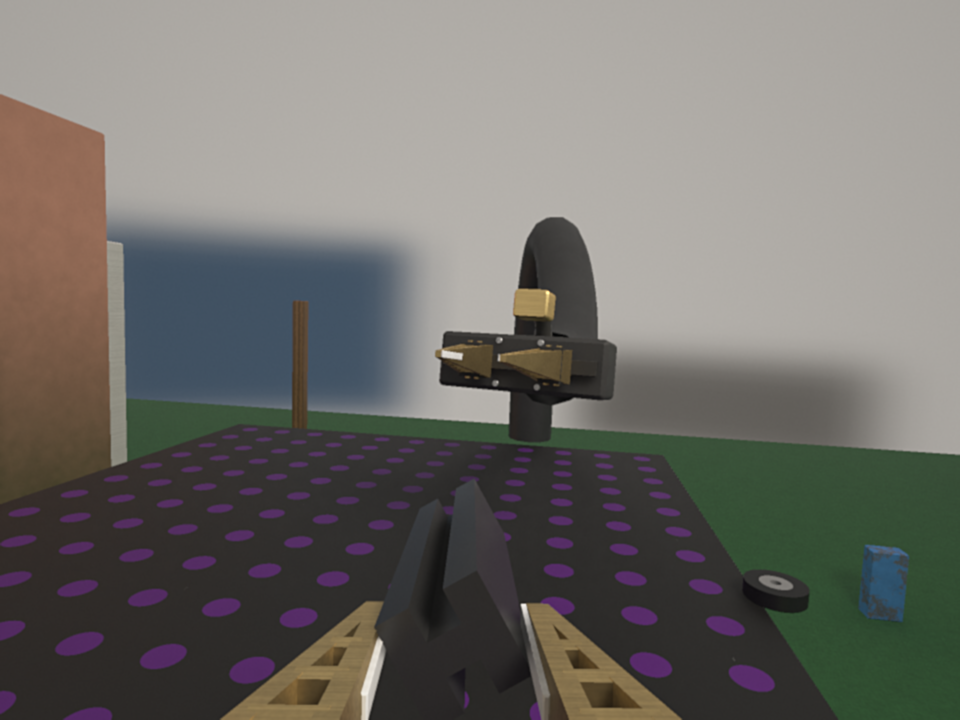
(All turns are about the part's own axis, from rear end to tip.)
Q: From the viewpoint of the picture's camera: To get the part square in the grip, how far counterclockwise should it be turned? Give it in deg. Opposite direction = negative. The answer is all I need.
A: -30
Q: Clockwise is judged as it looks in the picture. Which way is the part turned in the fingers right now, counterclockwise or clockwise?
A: counterclockwise
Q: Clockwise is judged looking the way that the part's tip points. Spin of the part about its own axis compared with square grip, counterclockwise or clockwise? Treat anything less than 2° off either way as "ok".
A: counterclockwise
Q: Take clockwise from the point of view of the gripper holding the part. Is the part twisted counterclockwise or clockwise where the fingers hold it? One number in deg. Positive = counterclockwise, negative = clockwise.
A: 30
